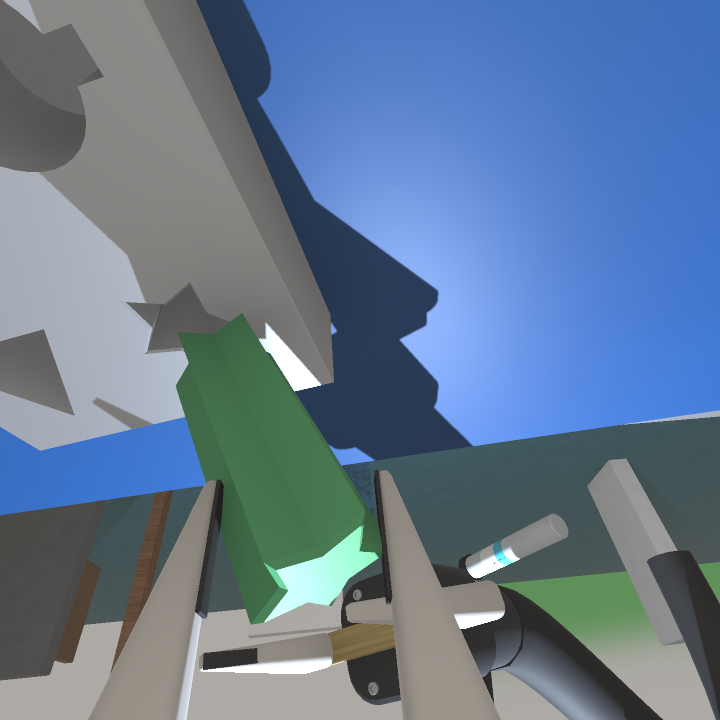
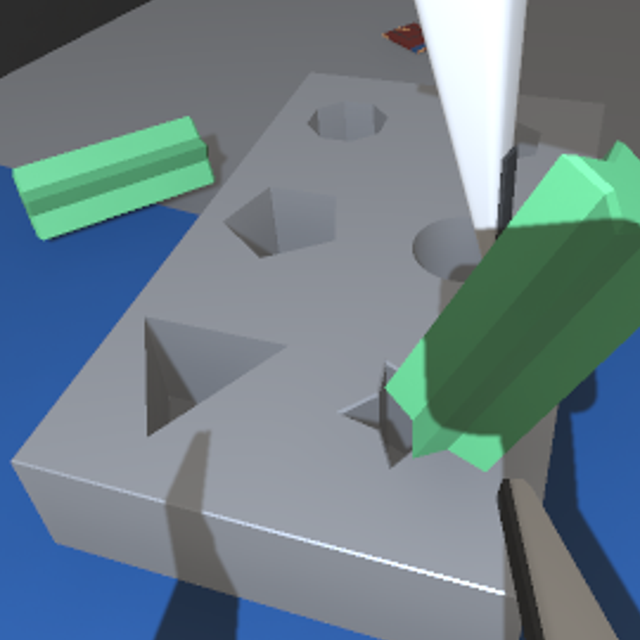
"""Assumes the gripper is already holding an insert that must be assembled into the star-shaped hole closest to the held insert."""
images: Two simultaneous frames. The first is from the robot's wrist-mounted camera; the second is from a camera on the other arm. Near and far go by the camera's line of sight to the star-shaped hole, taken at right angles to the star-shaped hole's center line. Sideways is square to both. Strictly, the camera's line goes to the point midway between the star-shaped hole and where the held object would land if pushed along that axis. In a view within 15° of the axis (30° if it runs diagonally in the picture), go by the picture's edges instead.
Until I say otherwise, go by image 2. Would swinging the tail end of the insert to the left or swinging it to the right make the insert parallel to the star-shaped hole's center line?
Left

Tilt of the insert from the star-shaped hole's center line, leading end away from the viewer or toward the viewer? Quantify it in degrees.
Away, 3°

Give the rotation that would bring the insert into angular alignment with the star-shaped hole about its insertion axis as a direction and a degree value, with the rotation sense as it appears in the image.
anticlockwise 15 deg

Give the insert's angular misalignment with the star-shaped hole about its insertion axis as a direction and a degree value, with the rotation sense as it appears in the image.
clockwise 15 deg

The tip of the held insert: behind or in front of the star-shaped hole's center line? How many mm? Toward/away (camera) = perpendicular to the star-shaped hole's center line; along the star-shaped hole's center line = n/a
In front, 9.3 mm

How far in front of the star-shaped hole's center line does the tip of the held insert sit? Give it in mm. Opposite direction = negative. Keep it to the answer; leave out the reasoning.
9.3
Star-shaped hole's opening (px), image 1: [184, 328]
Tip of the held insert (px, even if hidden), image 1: [220, 354]
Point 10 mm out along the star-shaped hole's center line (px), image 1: [177, 351]
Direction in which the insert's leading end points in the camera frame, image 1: [-0.48, -0.54, 0.69]
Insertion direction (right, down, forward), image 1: [-0.08, -0.74, 0.67]
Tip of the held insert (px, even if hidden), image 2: [441, 419]
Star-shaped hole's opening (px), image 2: [409, 409]
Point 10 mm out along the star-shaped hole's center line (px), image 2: [410, 384]
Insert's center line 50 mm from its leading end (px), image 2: [555, 292]
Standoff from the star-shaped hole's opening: 8.1 mm
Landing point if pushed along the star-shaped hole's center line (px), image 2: [440, 440]
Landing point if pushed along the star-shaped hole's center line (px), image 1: [223, 336]

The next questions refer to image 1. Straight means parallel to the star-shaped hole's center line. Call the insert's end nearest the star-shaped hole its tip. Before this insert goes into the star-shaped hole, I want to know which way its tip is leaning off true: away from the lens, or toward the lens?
Away from the lens

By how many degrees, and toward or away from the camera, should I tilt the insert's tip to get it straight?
18 degrees, toward the camera.
